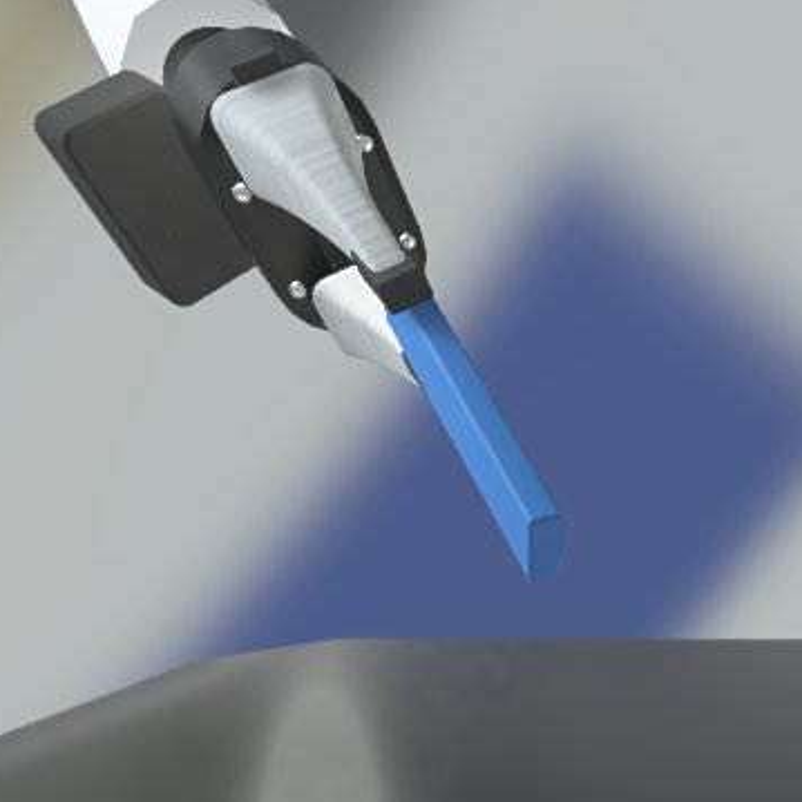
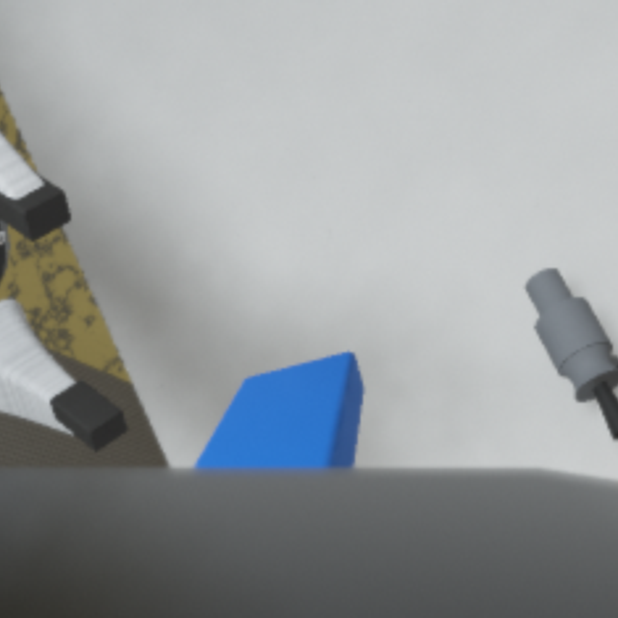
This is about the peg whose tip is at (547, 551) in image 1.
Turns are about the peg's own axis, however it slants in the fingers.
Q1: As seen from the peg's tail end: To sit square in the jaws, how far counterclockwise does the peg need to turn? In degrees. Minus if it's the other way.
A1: -16
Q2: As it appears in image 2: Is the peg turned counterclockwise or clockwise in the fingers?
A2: counterclockwise
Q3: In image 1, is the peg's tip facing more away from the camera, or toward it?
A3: toward
